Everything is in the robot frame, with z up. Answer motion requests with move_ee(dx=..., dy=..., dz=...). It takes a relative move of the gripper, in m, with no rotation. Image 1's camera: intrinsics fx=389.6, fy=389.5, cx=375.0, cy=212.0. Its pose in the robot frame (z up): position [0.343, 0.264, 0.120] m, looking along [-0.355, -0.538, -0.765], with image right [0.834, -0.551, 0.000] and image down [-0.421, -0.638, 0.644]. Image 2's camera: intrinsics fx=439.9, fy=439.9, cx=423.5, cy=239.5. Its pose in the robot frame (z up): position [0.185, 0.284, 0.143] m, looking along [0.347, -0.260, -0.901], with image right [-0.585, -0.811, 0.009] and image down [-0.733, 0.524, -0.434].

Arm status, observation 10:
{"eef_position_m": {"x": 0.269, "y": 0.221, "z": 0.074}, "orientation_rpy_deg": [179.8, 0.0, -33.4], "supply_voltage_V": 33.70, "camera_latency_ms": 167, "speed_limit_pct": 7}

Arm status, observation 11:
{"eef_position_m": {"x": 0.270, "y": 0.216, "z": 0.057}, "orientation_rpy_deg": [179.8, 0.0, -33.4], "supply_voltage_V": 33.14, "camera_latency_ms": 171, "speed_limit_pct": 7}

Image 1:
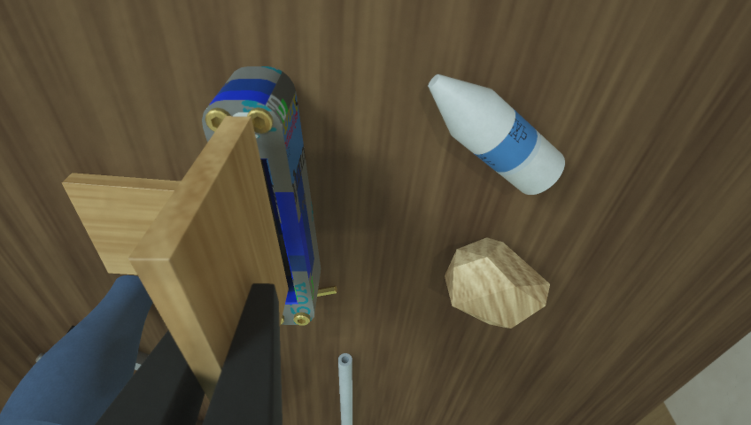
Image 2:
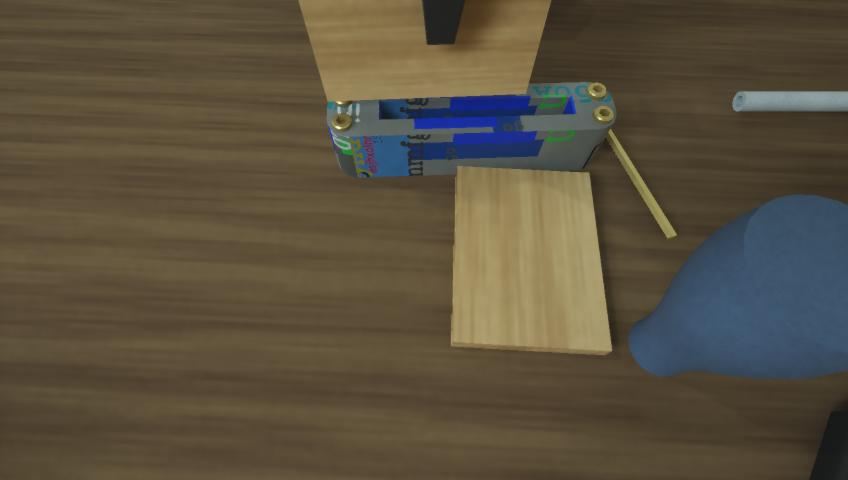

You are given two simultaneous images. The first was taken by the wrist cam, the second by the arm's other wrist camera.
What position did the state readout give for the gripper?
{"x": 0.270, "y": 0.216, "z": 0.057}
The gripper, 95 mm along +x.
move_ee(dx=0.095, dy=0.000, dz=0.000)
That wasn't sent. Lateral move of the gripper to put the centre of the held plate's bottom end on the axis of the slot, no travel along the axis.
move_ee(dx=-0.011, dy=-0.014, dz=0.000)
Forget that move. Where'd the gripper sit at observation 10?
{"x": 0.269, "y": 0.221, "z": 0.074}
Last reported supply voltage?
33.14 V
